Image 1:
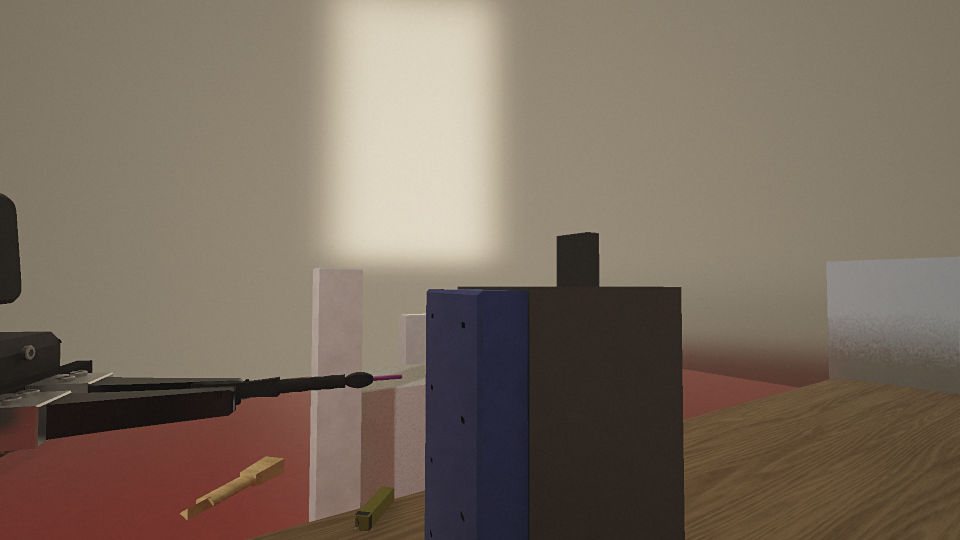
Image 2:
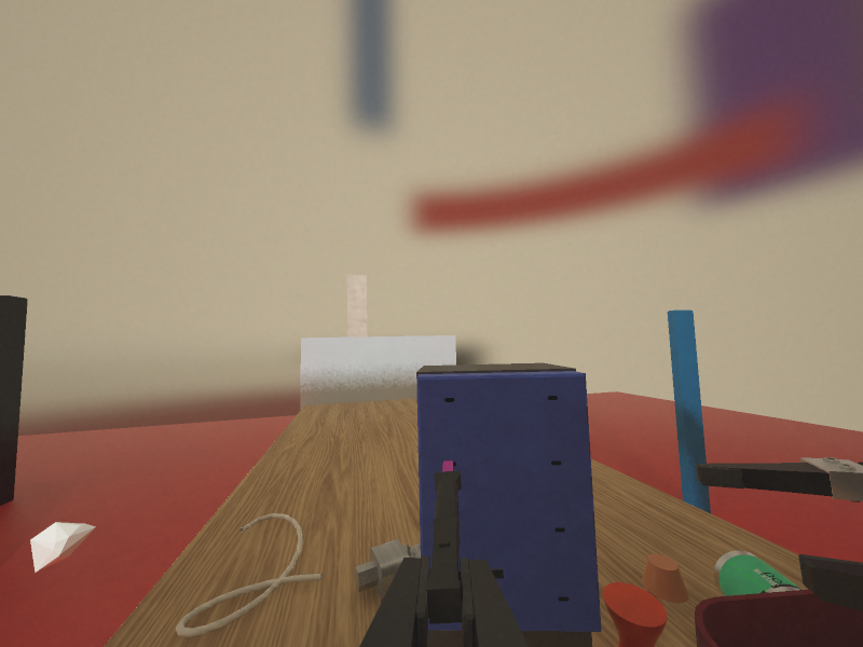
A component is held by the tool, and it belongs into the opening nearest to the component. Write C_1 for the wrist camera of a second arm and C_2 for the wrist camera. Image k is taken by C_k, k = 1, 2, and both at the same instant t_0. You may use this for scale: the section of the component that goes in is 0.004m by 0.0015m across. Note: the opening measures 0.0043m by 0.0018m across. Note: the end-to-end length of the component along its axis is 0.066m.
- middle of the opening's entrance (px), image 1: (432, 387)
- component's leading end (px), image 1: (401, 376)
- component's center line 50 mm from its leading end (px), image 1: (256, 388)
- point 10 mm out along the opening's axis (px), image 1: (405, 389)
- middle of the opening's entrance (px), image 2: (451, 464)
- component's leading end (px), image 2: (448, 462)
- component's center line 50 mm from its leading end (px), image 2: (446, 548)
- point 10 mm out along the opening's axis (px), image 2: (451, 473)
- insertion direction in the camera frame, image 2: [0.04, 0.07, 1.00]
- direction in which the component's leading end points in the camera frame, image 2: [0.06, 0.04, 1.00]
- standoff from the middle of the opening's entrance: 11 mm
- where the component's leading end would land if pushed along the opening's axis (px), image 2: (447, 452)
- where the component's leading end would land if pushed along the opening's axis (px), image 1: (431, 374)
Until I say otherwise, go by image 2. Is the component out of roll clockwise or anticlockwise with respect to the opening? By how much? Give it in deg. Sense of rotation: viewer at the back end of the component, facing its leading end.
anticlockwise, 4.5°
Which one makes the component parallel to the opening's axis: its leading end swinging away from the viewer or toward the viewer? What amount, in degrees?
away, 1.9°
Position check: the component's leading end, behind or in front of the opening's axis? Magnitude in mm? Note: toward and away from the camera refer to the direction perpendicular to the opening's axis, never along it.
in front, 5 mm
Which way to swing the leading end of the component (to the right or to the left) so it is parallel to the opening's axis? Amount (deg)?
left, 1.3°
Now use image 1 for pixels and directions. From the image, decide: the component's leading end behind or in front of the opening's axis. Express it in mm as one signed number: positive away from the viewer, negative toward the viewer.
0
